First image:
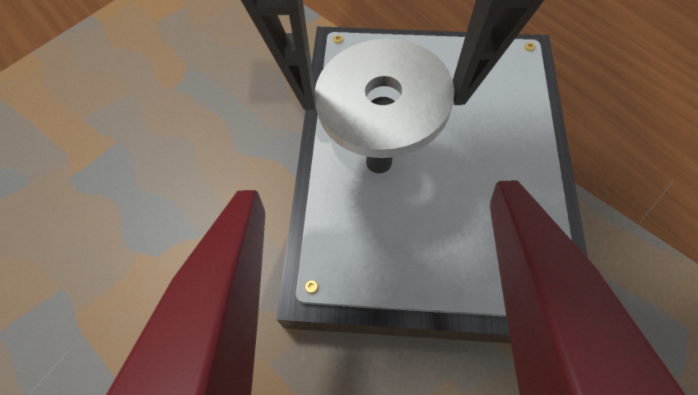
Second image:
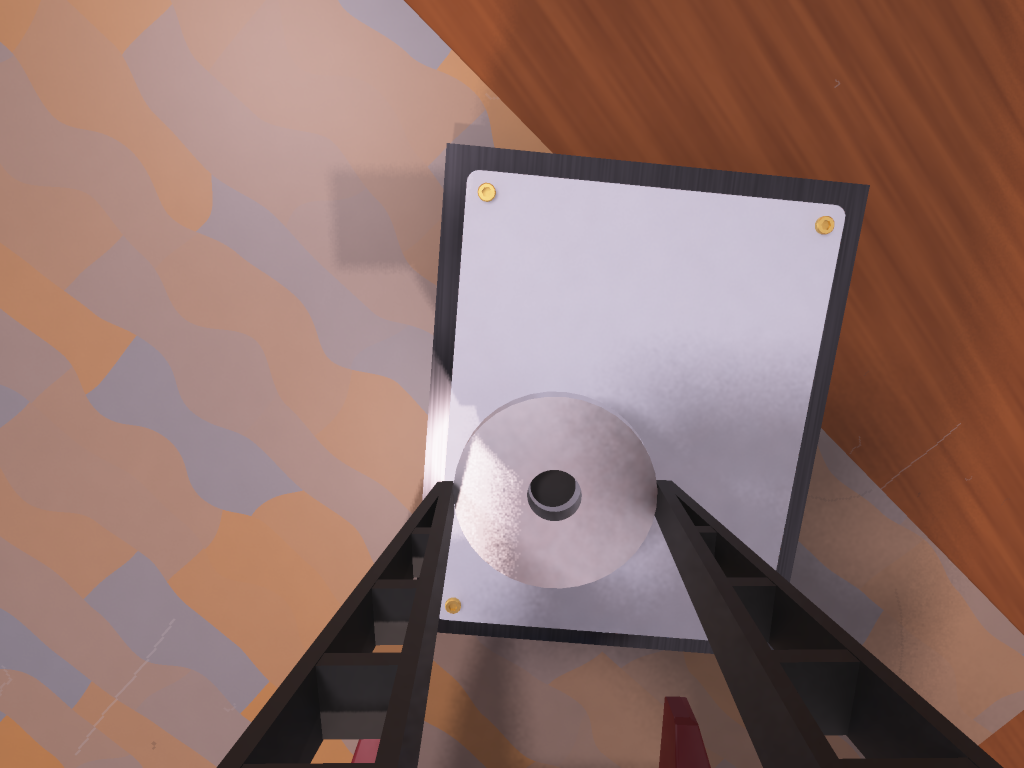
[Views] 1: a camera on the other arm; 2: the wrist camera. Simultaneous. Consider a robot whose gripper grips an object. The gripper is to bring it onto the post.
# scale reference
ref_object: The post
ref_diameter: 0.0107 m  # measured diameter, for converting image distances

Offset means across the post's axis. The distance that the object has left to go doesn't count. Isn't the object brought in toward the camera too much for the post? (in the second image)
Yes
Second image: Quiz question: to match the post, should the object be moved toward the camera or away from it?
Away from it
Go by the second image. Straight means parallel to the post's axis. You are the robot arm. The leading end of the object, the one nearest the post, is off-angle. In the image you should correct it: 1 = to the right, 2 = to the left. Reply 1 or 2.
2
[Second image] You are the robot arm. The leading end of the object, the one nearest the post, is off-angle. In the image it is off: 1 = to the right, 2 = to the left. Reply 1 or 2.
1
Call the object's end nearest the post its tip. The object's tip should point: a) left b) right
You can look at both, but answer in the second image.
a
